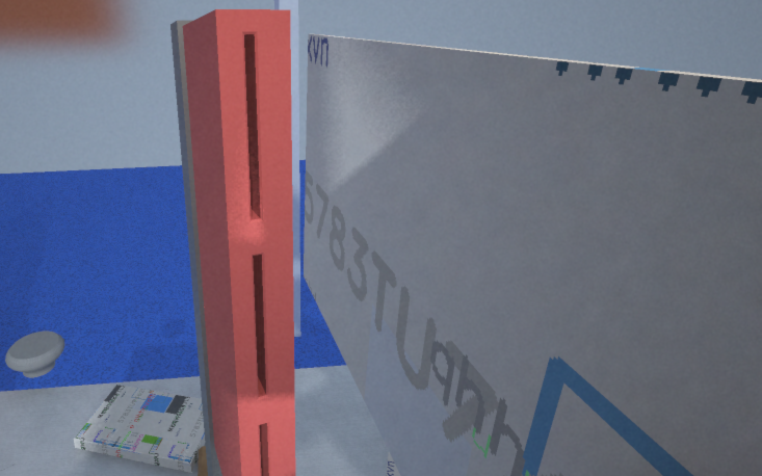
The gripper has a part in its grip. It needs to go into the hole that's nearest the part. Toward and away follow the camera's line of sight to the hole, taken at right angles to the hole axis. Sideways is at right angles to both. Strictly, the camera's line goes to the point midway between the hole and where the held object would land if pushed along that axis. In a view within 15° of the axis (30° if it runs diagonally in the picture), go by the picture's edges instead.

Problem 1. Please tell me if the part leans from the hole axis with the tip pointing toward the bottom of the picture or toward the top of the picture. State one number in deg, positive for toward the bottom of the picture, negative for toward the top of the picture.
-8
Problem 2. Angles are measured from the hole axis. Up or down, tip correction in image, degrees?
Down 8°
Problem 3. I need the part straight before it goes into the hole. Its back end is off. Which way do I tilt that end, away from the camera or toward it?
Away from the camera.
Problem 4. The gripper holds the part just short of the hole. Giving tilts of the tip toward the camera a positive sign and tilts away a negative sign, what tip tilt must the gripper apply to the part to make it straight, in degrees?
+5°
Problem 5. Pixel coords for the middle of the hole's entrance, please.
(253, 132)
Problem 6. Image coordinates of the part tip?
(307, 166)
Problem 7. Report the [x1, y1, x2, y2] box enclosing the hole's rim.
[244, 34, 261, 220]
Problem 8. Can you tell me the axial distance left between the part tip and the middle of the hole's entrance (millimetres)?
41.7
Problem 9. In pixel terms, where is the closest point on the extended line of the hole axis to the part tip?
(311, 161)
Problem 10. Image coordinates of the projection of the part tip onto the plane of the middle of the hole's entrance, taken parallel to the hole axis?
(250, 136)
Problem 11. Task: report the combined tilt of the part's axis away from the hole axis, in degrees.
9
